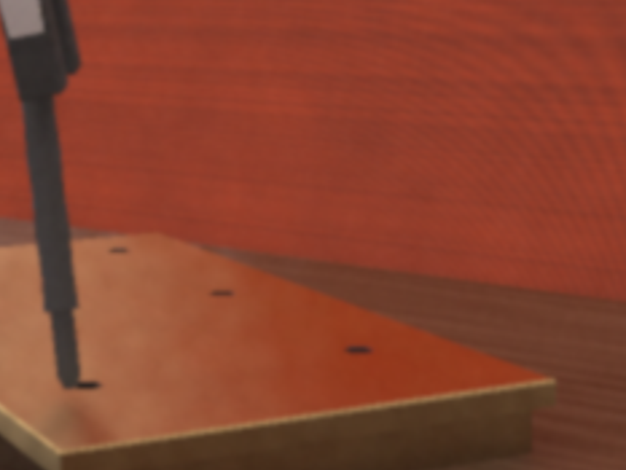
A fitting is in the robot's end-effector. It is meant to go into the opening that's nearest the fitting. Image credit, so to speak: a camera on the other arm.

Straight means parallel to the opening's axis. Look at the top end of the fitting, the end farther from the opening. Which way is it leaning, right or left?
Left

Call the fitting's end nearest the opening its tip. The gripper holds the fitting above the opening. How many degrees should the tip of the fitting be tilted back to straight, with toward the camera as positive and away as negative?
-14°

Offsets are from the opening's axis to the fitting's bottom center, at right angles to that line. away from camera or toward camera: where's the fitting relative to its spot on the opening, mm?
toward camera, 7.8 mm

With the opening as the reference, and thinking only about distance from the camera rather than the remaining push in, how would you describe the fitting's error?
Closer to the camera than the target

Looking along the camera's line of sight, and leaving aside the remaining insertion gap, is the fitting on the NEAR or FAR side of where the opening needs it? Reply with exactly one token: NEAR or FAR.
NEAR

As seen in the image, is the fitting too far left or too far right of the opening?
Too far left

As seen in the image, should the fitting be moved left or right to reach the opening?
Right

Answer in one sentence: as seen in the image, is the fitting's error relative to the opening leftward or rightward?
Its error is leftward.
